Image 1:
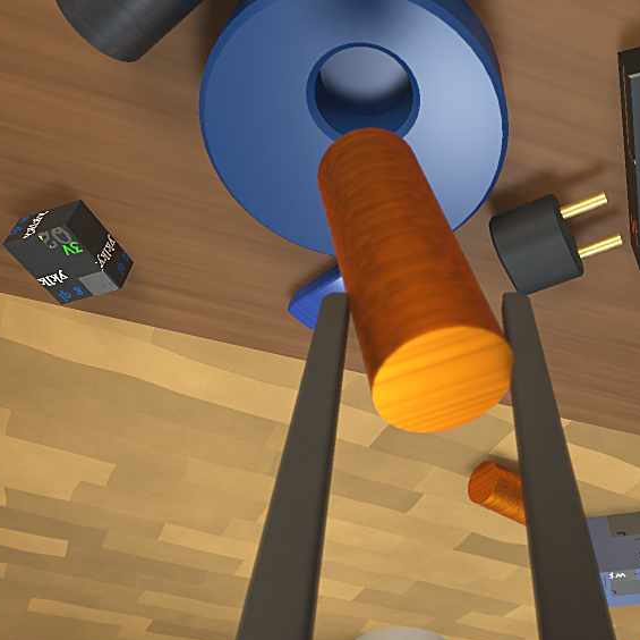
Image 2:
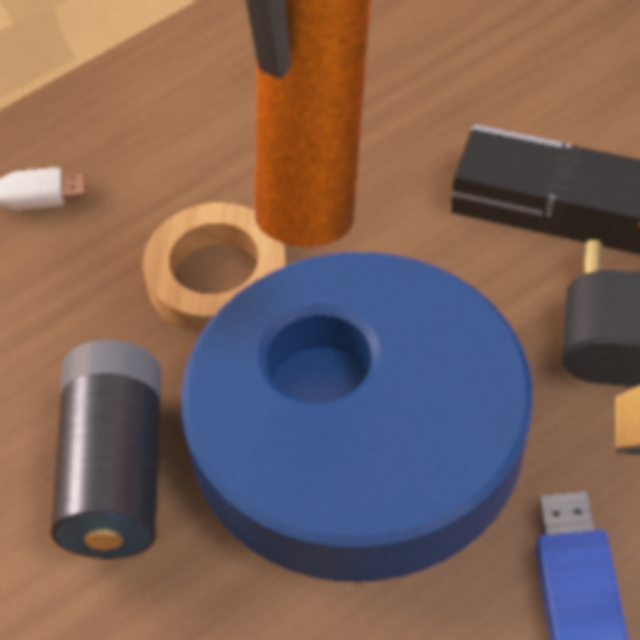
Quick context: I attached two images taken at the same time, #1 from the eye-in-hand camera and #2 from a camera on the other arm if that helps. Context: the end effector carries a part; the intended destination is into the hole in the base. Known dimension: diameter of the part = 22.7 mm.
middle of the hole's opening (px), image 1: x=363, y=99
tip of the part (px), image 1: x=368, y=176
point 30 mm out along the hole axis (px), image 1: x=355, y=159
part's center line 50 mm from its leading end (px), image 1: x=421, y=319
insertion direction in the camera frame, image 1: [0.00, -0.73, 0.69]
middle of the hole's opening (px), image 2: x=318, y=353
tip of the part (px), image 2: x=304, y=216
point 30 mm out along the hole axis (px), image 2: x=313, y=278
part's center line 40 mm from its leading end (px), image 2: x=311, y=53
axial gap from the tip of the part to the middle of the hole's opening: 45 mm
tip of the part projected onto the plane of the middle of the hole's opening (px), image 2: x=312, y=333
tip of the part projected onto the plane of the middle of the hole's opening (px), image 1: x=378, y=83

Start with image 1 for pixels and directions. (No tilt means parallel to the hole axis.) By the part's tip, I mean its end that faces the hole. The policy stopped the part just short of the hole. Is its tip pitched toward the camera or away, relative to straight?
Its tip is pitched away from the camera.

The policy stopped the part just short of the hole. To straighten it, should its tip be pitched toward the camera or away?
Its tip should be pitched toward the camera.

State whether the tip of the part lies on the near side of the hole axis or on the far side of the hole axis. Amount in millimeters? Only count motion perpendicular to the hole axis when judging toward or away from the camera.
near side, 5 mm

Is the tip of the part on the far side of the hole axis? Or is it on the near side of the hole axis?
near side

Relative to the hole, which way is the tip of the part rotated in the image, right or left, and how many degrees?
Left, 13 degrees

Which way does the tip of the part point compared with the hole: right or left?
Left

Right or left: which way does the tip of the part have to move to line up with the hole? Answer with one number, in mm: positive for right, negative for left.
-3

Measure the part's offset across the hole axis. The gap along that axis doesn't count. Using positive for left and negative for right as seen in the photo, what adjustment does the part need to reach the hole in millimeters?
+3 mm

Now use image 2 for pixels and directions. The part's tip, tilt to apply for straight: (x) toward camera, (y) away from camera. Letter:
y

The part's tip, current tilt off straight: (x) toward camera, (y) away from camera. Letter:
x
